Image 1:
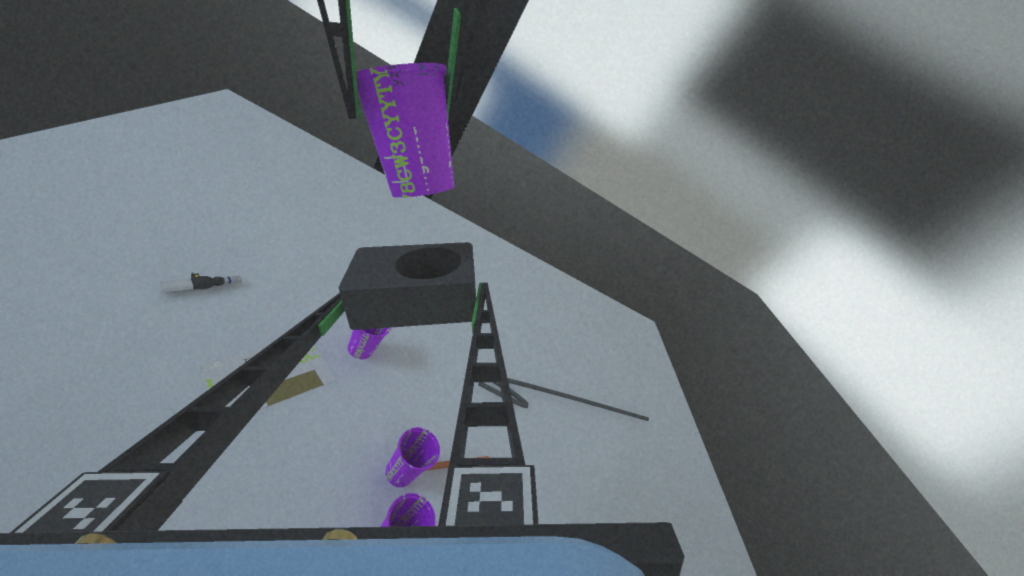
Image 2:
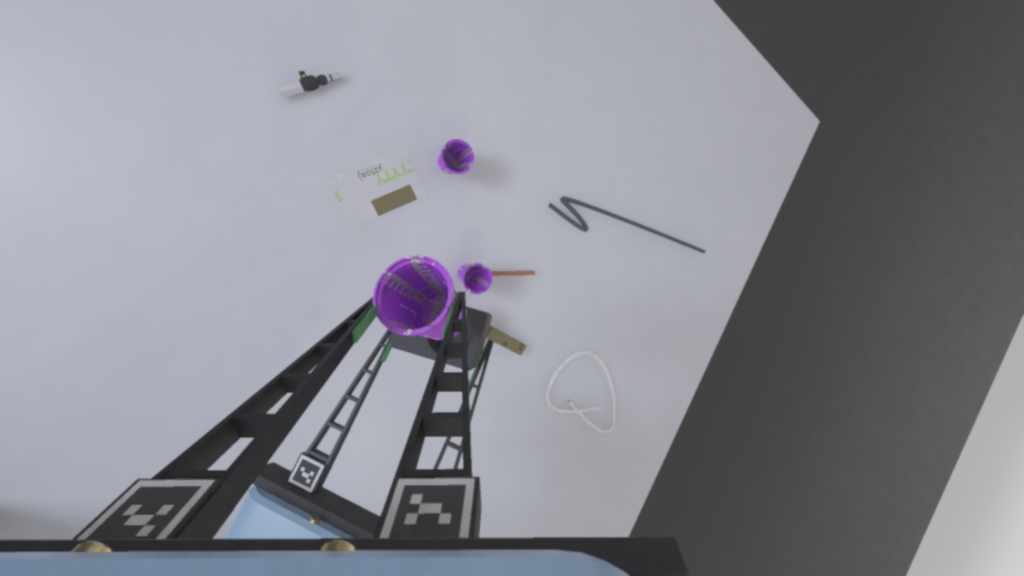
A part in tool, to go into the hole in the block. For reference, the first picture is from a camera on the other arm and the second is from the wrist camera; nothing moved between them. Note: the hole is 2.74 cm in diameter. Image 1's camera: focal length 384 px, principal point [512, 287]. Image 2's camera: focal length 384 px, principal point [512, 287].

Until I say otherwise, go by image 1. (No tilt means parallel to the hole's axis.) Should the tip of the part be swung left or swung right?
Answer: It should be swung left.

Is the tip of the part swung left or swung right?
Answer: It's swung right.

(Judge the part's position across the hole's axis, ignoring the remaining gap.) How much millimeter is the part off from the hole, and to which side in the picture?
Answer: 1.6 mm to the right

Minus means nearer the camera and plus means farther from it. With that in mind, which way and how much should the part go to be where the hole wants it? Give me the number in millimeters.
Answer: -10.0 mm

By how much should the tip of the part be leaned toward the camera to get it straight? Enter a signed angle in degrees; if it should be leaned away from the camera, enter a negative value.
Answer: -11.0°

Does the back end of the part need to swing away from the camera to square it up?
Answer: No

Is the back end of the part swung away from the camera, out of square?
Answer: Yes
